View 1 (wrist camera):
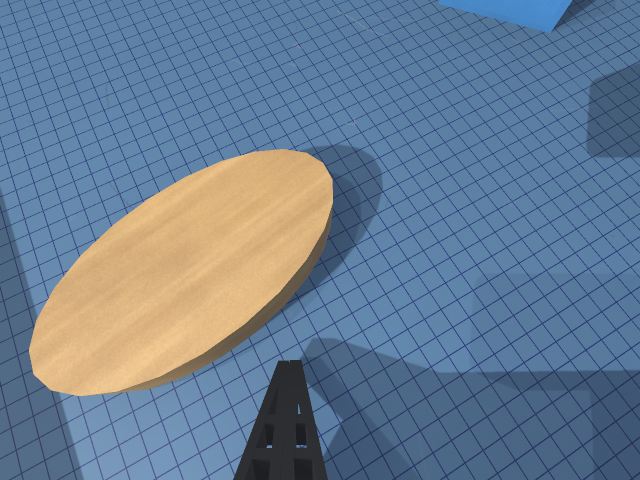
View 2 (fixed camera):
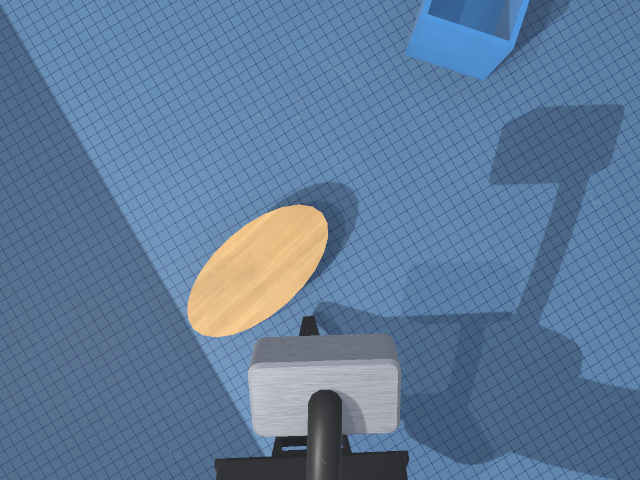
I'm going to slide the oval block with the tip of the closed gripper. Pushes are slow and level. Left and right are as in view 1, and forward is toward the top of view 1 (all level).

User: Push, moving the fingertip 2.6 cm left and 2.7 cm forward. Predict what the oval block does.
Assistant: It slides along with almost no turn.
